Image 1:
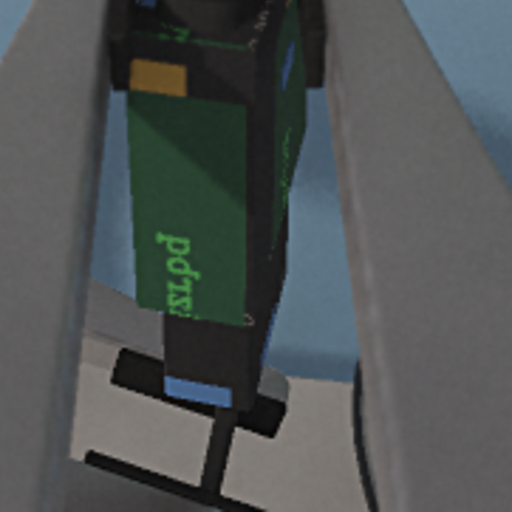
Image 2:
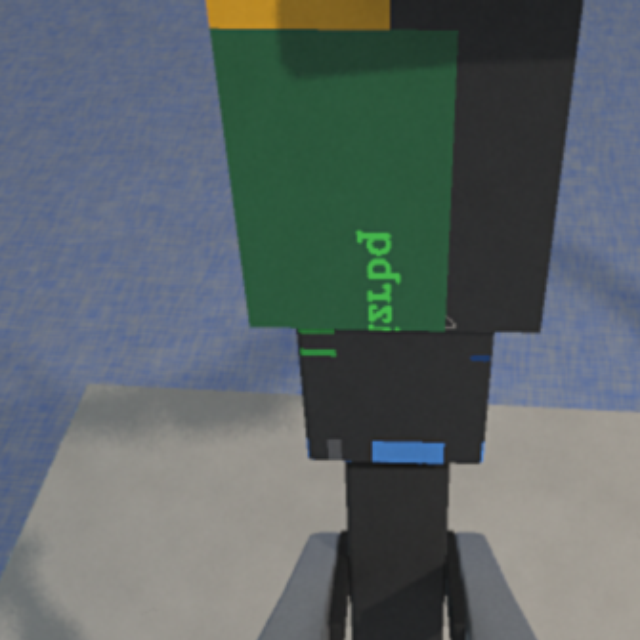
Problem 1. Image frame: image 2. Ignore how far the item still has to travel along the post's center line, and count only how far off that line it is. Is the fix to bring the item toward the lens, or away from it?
Away from the lens, 2.3 mm.

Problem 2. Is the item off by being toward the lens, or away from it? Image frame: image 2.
Toward the lens, 2.3 mm.

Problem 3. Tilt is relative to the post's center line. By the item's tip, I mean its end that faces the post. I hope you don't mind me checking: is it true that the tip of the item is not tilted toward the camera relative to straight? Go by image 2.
Yes

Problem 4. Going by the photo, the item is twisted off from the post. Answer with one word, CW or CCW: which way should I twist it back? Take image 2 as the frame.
CCW

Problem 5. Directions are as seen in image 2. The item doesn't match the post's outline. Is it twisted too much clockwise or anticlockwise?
clockwise
